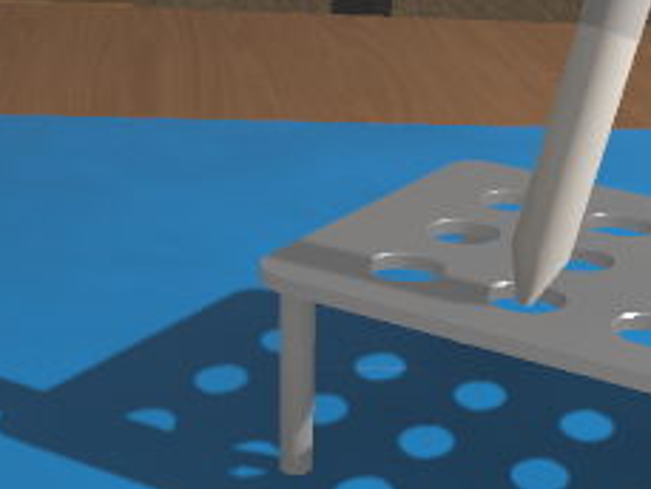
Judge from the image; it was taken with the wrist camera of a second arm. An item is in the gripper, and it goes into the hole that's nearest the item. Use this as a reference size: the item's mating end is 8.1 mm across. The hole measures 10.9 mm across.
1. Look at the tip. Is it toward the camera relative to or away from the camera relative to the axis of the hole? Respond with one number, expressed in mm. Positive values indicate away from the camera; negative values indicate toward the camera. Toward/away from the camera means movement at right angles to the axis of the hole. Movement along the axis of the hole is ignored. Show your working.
Tip at (523, 303), hole at (525, 296)
Gap along the axis ≈ 0.5 mm
Pushed straight in, it lands at (523, 306)
Its miss has a component of 9.8 px toward the camera
Scale that way ≈ 2.77 px/mm
Offset = 9.8 / 2.77 = 3.5 mm
Answer: -3.5
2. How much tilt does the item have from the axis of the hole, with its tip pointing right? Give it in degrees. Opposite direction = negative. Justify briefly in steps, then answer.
Tip at (523, 303)
30 mm back along its center line: (592, 84)
If it were straight, that would be at (546, 81)
The difference has a component of 47.1 px right
At about 7.86 px/mm, that's 47.1 / 7.86 = 6.0 mm
Its rear end leans asin(6.0 / 30) = 12° that way, so its tip points left
Answer: -12
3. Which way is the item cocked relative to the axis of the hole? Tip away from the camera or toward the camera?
Toward
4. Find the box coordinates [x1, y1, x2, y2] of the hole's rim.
[485, 282, 564, 312]
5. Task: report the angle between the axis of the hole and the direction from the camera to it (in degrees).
68°
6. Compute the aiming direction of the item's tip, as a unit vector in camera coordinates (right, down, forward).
[-0.29, 0.93, 0.25]
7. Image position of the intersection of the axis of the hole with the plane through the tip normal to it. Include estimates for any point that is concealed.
(525, 293)
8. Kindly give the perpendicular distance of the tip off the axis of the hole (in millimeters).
3.5 mm
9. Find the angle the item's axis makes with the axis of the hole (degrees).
17°
